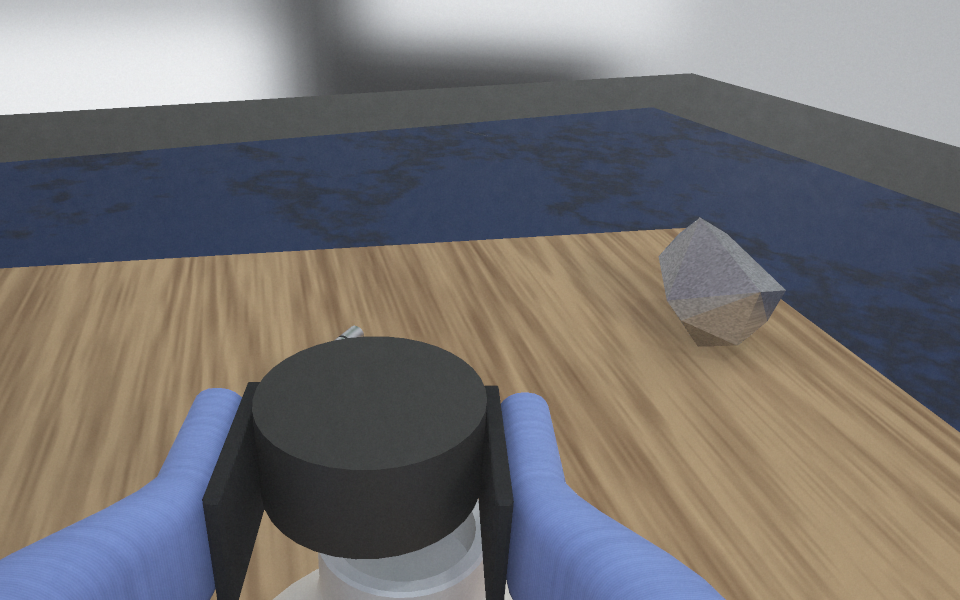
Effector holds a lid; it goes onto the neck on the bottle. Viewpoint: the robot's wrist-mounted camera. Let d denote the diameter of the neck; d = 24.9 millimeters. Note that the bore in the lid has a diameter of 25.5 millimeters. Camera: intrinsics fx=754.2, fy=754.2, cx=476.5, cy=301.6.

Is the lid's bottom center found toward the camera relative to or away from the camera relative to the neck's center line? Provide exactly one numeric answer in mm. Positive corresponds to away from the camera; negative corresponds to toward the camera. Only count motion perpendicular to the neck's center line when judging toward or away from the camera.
-1
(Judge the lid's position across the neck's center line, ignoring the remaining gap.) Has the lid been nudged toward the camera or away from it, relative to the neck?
Toward it
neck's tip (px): [405, 525]
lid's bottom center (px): [373, 478]
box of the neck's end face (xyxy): [320, 471, 487, 591]
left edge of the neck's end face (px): [320, 528]
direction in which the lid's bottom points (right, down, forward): [-0.05, 0.89, 0.46]
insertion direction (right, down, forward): [-0.05, 0.89, 0.46]
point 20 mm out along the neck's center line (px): [406, 411]
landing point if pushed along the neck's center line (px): [374, 532]
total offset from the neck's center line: 5 mm
